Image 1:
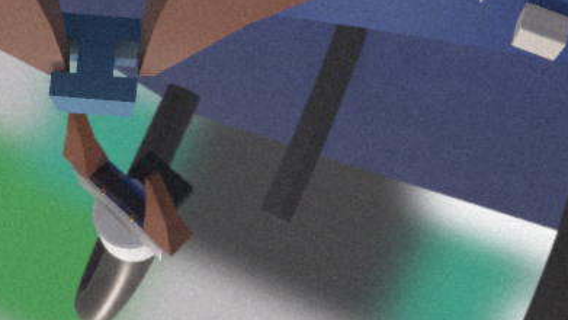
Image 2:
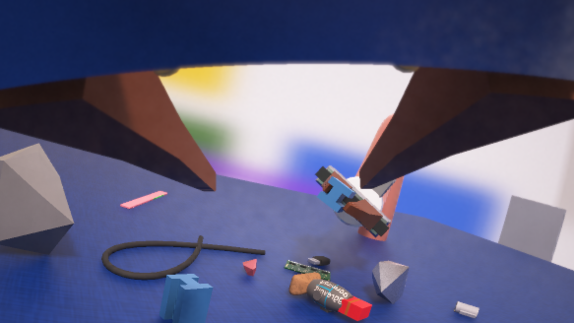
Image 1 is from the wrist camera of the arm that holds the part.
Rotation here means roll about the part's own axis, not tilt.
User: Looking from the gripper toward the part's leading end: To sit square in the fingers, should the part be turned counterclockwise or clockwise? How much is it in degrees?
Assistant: 6° counterclockwise
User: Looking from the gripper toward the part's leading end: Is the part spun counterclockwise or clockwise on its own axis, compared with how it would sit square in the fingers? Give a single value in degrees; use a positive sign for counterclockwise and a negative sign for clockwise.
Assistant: -6
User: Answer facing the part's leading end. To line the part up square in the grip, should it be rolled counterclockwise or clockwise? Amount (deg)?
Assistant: 6° clockwise
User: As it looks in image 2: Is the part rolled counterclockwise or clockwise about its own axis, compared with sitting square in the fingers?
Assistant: counterclockwise
